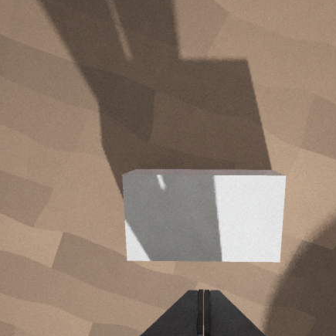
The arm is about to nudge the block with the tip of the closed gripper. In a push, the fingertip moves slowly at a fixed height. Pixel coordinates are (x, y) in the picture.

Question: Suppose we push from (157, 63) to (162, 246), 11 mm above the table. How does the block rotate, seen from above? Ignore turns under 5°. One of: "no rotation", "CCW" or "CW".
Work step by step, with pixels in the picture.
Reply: In the picture, it goes mostly down.
The center of mass is at (203, 212).
The push's line passes left of the center of mass.
Pushing down, left of the center of mass, turns it counterclockwise.
Answer: CCW
